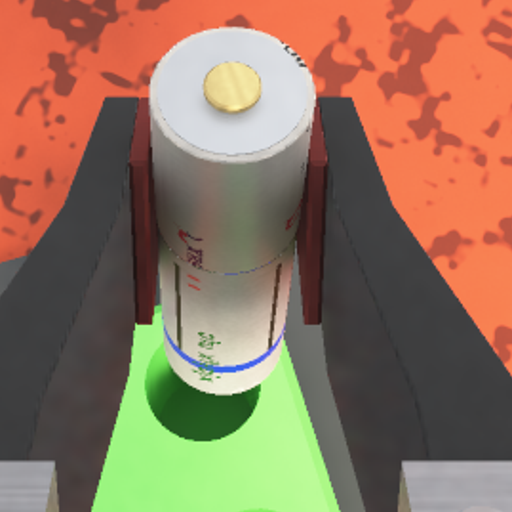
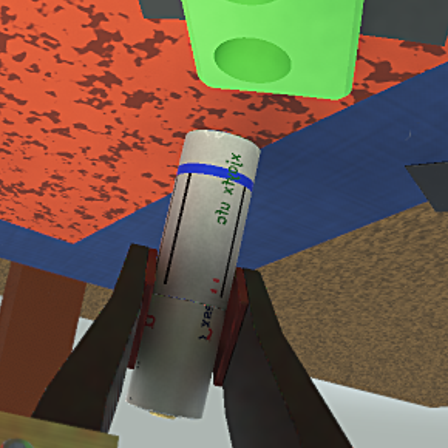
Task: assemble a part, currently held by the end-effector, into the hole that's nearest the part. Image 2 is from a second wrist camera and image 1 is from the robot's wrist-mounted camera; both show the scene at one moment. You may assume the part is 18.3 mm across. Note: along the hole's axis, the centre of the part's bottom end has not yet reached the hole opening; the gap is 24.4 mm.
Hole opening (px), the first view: [202, 383]
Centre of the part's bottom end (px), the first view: [223, 339]
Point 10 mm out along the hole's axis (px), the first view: [201, 370]
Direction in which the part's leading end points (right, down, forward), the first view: [-0.02, 0.52, 0.86]
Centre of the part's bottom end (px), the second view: [223, 142]
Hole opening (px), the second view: [252, 61]
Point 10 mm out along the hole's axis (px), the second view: [247, 93]
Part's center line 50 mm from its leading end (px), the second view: [177, 347]
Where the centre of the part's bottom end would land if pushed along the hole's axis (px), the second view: [237, 61]
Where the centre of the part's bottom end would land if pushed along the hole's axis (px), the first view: [223, 373]

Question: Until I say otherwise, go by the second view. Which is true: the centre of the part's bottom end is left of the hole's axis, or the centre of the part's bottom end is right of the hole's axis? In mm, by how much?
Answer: Left, 3.8 mm

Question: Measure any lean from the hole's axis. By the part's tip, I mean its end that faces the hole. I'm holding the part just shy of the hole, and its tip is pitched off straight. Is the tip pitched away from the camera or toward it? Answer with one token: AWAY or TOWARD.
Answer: TOWARD

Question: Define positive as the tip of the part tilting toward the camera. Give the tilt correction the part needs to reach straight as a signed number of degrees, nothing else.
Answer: -11

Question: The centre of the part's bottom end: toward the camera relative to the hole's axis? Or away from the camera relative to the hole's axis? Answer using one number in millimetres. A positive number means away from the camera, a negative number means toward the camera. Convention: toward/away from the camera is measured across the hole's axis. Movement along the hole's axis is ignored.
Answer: 1.2

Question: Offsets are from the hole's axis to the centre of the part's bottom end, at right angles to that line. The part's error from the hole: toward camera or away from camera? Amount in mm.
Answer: Away from camera, 1.2 mm.

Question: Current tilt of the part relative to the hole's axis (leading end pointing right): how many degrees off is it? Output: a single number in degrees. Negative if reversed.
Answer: 3
